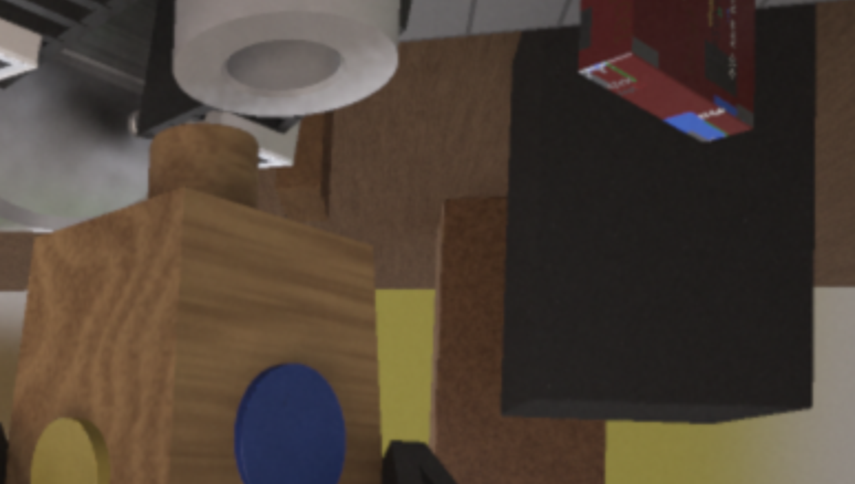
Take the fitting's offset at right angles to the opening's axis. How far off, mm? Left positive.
8.5 mm
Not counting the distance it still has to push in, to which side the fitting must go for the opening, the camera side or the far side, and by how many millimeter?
To the far side, 1.1 mm.
